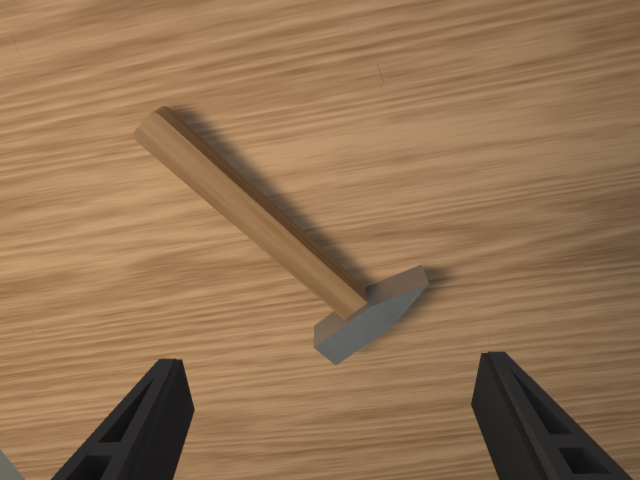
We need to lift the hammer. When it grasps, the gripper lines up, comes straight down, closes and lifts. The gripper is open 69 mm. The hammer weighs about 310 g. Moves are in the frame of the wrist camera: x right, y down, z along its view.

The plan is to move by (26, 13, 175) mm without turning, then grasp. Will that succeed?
Yes.

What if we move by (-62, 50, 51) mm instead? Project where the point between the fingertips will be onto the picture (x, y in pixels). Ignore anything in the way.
(156, 474)

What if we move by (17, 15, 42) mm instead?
(379, 385)

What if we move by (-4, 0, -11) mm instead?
(312, 399)

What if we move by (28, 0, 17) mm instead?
(427, 361)
